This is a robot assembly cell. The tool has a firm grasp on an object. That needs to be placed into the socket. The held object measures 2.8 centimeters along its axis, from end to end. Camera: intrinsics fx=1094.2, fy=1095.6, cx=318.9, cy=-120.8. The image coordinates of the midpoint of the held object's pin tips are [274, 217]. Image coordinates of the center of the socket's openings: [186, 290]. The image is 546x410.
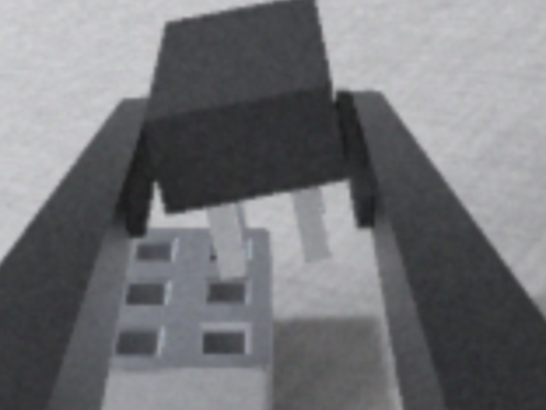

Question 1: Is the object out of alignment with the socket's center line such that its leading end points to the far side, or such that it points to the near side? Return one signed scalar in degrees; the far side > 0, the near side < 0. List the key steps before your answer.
If it were straight, the object would be seen about 62° from end-on
It's seen about 60° from end-on
Its rear end leans 62 - 60 = 2° to the near side, so its leading end points to the far side
=> 2
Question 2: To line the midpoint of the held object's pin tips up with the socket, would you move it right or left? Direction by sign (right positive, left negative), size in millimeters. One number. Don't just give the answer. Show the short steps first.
Leading end at [274, 217], socket at [186, 290]
Gap along the axis ≈ 9.2 mm
Pushed straight in, it lands at [273, 272]
Its miss has a component of 87.0 px right
Scale that way ≈ 6.6 px/mm
Offset = 87.0 / 6.6 = 13.2 mm
=> -13.2
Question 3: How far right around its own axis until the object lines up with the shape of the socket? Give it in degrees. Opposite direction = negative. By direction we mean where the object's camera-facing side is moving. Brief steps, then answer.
Across its leading end, its midline runs from [224, 227] to [324, 207]
Matched to the socket, that would run from [224, 227] to [324, 207]
So it's rolled about 0°
=> 0
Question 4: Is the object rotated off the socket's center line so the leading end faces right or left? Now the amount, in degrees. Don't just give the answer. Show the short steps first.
Leading end at [274, 217]
20 mm back along its center line: [248, 98]
If it were straight, that would be at [276, 93]
The difference has a component of 27.5 px left
At about 6.72 px/mm, that's 27.5 / 6.72 = 4.1 mm
Its rear end leans asin(4.1 / 20) = 12° that way, so its leading end points right
=> Right, 12°
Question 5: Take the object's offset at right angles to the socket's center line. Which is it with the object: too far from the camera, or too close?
Too far from the camera, 4.3 mm.
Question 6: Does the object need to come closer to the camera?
Yes.
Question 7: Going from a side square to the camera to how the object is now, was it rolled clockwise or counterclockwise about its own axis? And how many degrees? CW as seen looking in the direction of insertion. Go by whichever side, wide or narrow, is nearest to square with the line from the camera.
Clockwise, 5°
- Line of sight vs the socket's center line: 59°
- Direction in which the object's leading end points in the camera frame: [0.18, 0.96, 0.23]
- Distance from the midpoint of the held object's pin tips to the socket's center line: 13.9 mm
